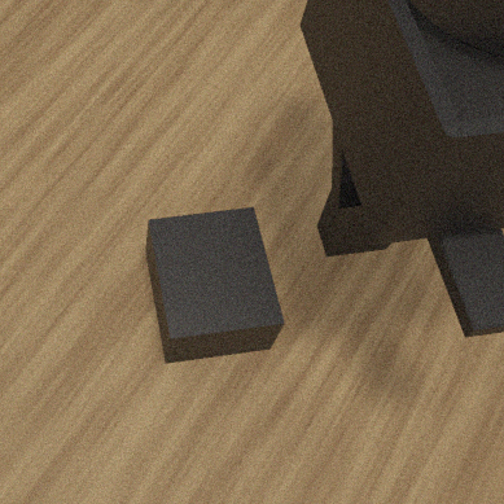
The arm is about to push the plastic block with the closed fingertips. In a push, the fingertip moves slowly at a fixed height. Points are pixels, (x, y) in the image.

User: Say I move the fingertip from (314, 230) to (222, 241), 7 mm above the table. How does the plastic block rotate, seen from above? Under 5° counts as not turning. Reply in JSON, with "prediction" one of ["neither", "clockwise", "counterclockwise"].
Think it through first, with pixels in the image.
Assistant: In the image, it goes mostly left.
The center of mass is at (209, 285). Projected to the push's height, it's at (208, 291).
The push's line passes above the center of mass.
Pushing left, above the center of mass, turns it counterclockwise.
Answer: {"prediction": "counterclockwise"}
